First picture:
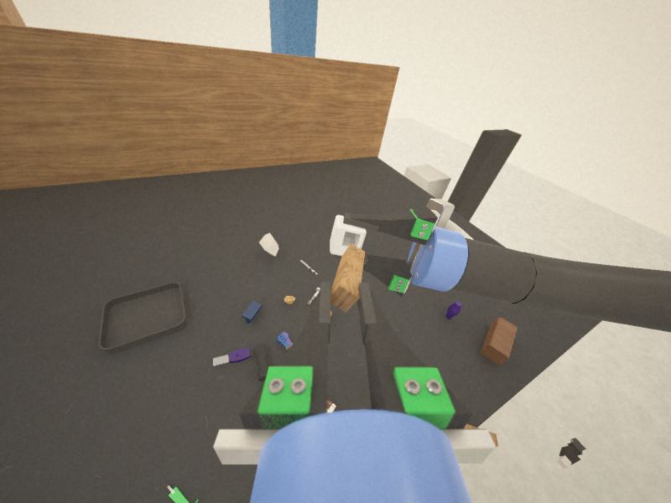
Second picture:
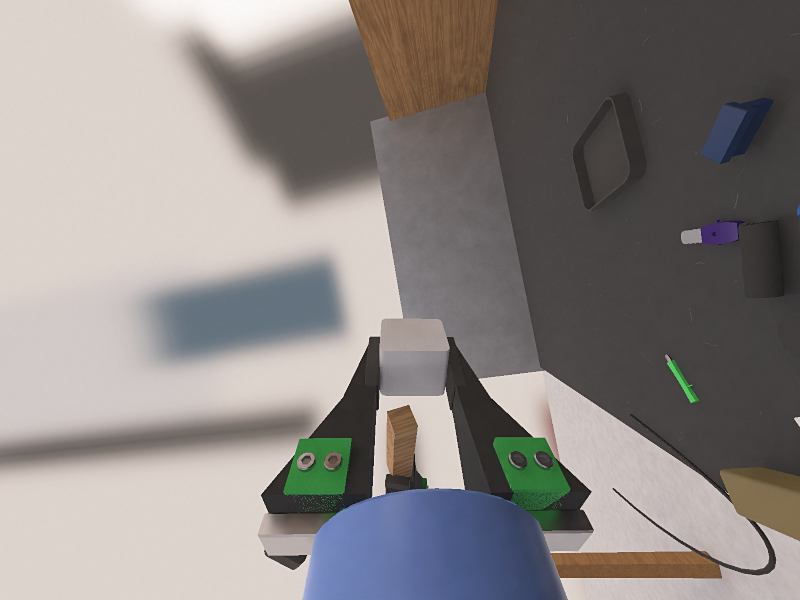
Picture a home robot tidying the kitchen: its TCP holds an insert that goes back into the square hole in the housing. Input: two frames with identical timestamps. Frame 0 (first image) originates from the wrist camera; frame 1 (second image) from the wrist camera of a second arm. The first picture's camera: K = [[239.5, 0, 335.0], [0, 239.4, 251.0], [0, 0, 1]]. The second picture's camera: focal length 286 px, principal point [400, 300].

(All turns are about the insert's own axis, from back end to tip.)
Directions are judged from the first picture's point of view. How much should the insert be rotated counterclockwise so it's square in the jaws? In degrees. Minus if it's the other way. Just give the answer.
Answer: 30
